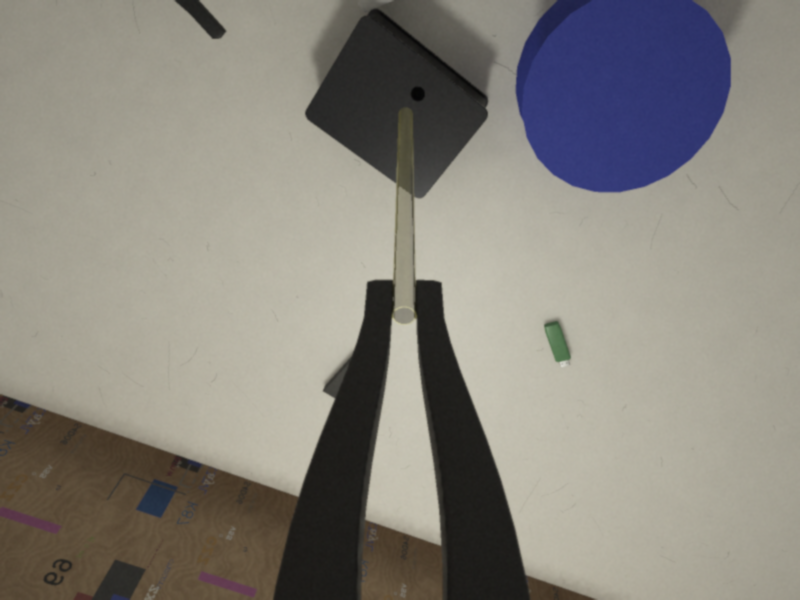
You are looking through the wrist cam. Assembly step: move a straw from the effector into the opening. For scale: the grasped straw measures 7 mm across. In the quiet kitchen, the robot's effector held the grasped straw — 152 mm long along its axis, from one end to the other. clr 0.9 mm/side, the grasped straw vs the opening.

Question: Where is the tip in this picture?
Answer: (405, 114)

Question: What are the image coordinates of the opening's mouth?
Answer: (417, 93)

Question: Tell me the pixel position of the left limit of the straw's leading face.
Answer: (398, 114)

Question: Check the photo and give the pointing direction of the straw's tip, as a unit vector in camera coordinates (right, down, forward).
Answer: [0.00, -0.64, 0.77]

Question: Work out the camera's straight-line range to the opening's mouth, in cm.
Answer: 36.2 cm

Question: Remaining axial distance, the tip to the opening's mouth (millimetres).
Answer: 69 mm

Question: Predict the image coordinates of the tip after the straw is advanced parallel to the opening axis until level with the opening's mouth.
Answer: (420, 81)

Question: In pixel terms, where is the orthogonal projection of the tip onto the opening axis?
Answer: (402, 129)

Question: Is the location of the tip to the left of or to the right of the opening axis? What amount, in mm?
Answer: right, 1 mm

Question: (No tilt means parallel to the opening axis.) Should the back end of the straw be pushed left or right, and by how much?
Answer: Left, 7.0°

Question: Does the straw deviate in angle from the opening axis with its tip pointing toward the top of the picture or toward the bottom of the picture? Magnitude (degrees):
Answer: up, 5.3°

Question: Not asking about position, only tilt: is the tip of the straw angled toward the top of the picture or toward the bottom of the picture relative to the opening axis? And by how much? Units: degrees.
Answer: up, 5.3°

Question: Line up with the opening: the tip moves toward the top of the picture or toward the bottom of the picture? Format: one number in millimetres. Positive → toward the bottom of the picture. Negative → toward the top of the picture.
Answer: +7

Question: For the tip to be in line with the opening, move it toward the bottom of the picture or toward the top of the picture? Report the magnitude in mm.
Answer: down, 7 mm
